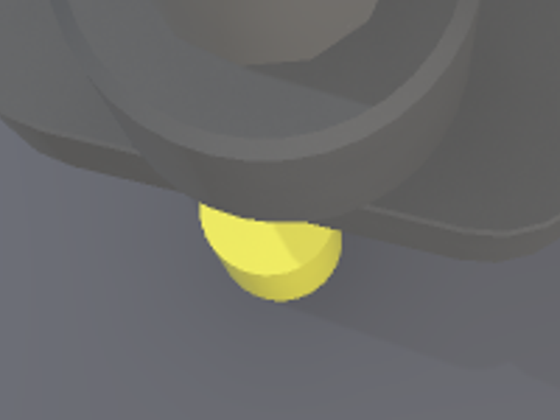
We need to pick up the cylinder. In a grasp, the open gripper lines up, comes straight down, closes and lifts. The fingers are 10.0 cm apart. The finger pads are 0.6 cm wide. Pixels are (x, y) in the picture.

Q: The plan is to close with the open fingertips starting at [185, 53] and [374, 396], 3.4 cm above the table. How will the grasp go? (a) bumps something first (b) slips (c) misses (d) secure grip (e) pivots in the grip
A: d
